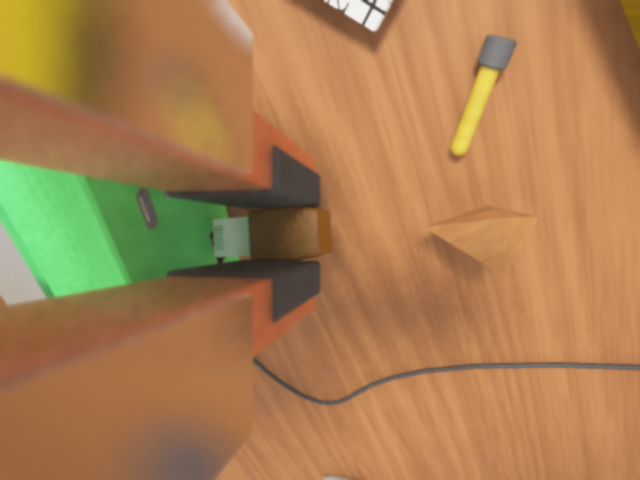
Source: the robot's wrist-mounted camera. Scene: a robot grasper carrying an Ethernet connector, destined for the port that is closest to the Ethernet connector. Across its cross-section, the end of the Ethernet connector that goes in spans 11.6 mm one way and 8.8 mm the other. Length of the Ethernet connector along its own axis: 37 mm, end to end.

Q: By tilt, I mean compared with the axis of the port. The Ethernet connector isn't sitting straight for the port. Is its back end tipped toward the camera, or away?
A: Toward
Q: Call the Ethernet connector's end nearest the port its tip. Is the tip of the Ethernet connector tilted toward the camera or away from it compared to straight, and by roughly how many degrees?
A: Away from the camera, 13°
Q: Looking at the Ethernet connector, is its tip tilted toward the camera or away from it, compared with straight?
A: away
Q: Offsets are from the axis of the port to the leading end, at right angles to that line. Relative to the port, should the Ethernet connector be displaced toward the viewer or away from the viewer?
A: Away from the viewer
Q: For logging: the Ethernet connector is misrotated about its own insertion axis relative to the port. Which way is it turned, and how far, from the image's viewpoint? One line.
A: clockwise 31 degrees
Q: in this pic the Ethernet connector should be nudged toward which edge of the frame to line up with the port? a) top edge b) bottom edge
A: b
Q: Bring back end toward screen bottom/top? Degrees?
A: Toward screen bottom, 3°
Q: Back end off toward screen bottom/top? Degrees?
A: Toward screen top, 3°
